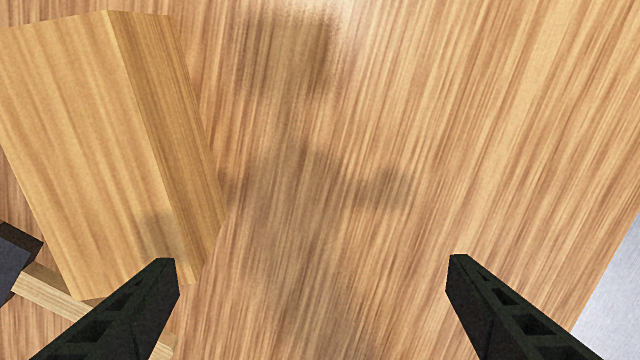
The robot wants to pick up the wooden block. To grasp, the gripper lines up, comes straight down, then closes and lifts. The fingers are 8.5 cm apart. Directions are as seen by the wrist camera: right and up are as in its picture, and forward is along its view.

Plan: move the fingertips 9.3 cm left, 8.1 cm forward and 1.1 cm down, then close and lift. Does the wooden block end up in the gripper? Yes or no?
Yes

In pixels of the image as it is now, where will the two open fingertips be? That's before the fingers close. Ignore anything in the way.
(53, 259) and (219, 257)

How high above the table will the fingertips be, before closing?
4.8 cm

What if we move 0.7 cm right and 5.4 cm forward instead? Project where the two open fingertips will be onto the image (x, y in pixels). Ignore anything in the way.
(235, 247) and (424, 245)

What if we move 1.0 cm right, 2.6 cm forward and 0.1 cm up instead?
(228, 257) and (450, 254)

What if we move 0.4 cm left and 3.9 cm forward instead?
(201, 253) and (406, 251)

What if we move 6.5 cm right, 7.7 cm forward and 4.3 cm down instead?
(360, 324) and (526, 321)
